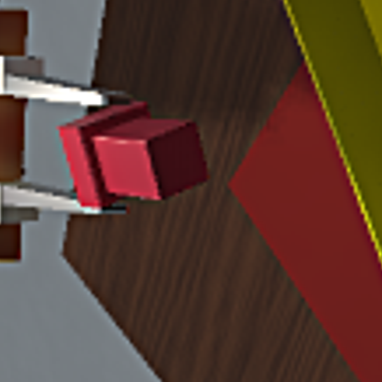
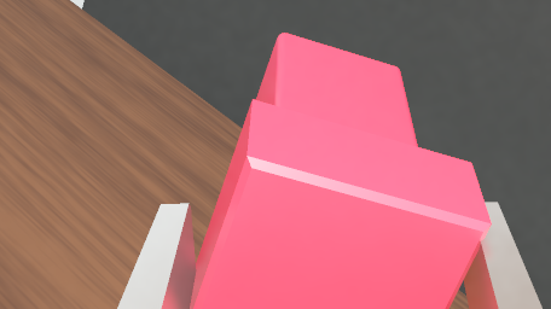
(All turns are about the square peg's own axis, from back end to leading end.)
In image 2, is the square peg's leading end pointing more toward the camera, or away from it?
away
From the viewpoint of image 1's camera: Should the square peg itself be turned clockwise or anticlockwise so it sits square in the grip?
clockwise
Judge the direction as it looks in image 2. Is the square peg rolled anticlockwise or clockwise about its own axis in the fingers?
clockwise
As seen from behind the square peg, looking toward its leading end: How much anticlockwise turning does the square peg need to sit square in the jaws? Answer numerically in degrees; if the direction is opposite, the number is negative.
19
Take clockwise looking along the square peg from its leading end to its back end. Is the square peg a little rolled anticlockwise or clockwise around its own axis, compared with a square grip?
anticlockwise
